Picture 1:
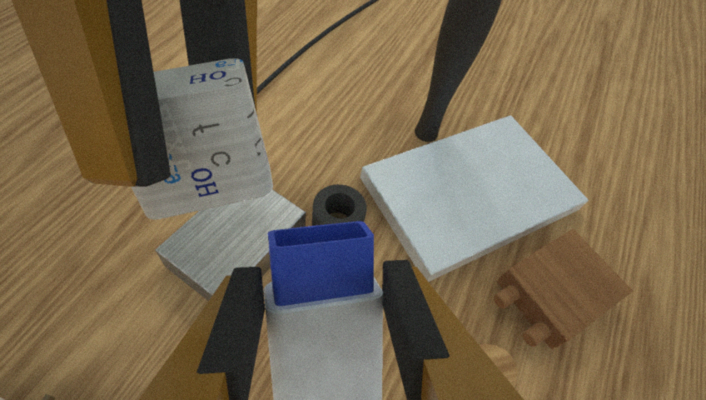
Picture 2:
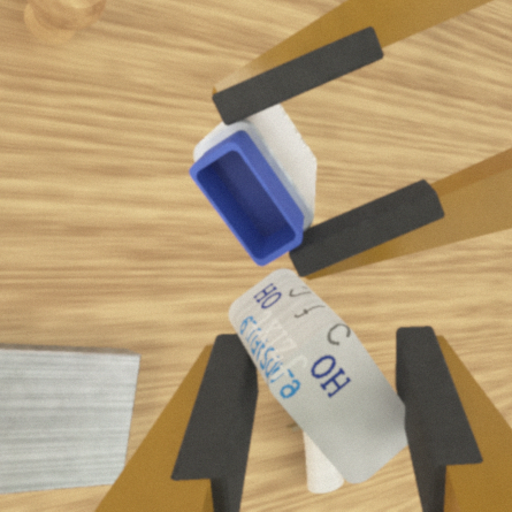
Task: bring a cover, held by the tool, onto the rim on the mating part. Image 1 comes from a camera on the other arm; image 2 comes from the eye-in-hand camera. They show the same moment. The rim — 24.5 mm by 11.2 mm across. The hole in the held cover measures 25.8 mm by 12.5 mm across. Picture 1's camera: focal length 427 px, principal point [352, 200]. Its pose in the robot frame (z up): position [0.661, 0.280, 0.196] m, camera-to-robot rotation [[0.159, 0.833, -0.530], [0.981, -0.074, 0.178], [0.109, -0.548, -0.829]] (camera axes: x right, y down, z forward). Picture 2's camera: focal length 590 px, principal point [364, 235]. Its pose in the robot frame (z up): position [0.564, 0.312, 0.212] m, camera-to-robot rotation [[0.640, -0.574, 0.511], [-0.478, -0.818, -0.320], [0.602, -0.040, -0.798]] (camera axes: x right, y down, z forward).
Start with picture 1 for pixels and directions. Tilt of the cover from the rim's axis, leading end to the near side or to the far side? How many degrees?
19° to the far side
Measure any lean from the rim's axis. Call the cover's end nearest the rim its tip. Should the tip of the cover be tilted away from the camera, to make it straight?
No
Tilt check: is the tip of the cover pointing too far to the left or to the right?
right
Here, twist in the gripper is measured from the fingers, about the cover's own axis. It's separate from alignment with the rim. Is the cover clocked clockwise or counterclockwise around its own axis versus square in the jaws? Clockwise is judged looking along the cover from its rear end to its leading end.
Counterclockwise
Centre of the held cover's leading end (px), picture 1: [211, 189]
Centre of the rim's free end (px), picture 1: [320, 233]
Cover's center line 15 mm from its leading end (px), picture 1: [189, 132]
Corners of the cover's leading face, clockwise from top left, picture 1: [152, 184], [268, 160], [274, 195], [144, 223]
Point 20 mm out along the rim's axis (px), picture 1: [316, 152]
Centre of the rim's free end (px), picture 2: [247, 206]
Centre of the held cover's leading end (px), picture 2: [294, 337]
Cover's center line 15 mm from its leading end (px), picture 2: [322, 374]
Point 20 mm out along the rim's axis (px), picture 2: [232, 240]
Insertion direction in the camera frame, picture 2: [-0.07, -0.33, 0.94]
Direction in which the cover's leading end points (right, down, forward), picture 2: [-0.42, -0.26, 0.87]
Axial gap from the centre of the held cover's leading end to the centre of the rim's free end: 12.0 mm
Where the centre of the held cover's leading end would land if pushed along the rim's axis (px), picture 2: [296, 309]
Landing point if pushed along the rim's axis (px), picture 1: [217, 237]
